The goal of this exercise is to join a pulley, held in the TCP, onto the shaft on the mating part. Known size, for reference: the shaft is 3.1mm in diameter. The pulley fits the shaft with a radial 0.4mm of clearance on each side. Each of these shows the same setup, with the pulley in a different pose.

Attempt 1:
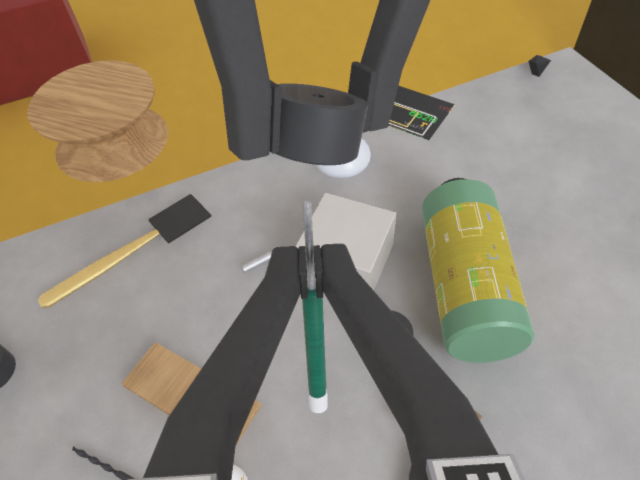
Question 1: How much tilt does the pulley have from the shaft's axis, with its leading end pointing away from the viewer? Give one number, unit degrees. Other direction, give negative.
-8
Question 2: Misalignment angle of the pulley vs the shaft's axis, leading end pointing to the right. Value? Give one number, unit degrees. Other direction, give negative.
-11
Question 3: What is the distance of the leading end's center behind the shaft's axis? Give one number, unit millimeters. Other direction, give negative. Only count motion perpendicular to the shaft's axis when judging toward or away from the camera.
-2
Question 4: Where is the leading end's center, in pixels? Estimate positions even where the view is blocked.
[310, 149]
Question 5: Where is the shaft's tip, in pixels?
[306, 202]

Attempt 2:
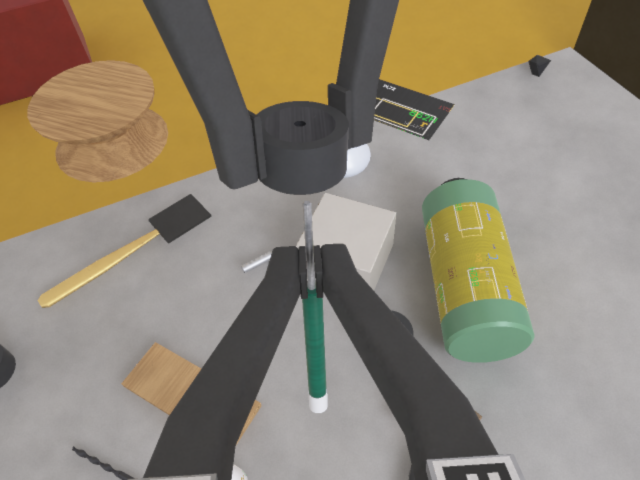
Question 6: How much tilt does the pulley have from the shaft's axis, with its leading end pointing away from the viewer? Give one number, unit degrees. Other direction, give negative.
7
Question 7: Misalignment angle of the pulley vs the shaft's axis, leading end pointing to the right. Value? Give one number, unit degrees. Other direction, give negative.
-2
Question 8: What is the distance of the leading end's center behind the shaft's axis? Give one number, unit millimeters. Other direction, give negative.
2
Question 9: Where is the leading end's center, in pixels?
[300, 169]
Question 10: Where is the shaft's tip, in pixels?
[306, 202]
